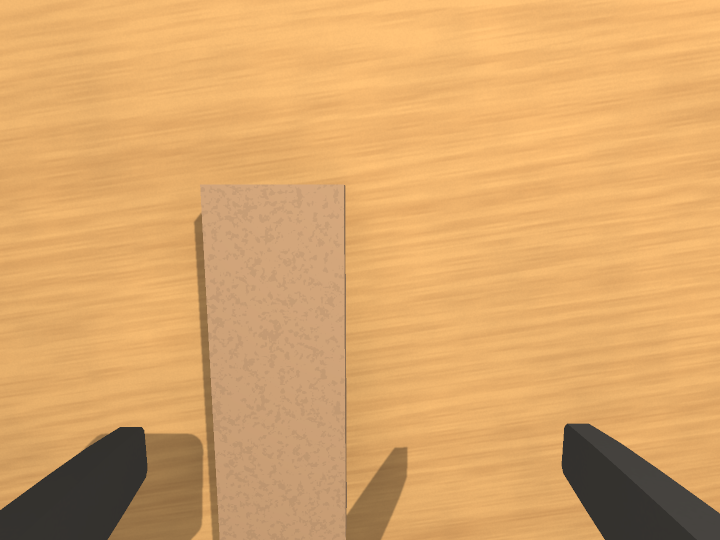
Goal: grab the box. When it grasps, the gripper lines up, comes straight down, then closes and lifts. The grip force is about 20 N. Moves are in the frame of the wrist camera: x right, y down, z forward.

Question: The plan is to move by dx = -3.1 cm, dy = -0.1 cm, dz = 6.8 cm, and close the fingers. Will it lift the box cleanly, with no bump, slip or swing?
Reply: Yes

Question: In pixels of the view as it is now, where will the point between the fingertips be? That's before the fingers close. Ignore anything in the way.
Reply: [279, 379]

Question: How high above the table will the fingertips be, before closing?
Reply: 2.5 cm
